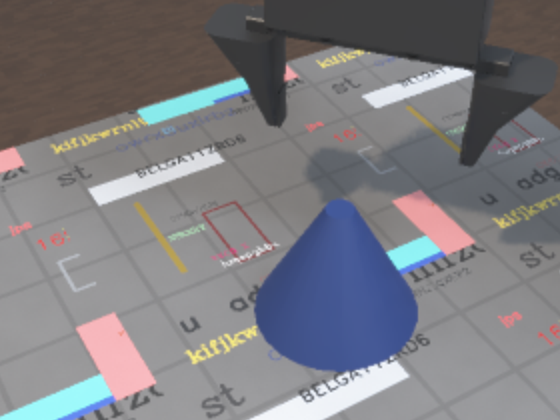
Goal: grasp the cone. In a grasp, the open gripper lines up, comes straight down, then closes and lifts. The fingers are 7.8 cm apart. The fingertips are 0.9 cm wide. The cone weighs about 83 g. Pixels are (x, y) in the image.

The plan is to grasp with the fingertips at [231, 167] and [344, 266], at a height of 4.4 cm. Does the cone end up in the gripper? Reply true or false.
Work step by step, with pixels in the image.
Way in: clear.
The fingers overlap it by 1.2 cm from their tips.
They only catch its edge, so the first finger pushes it aside.
Answer: false
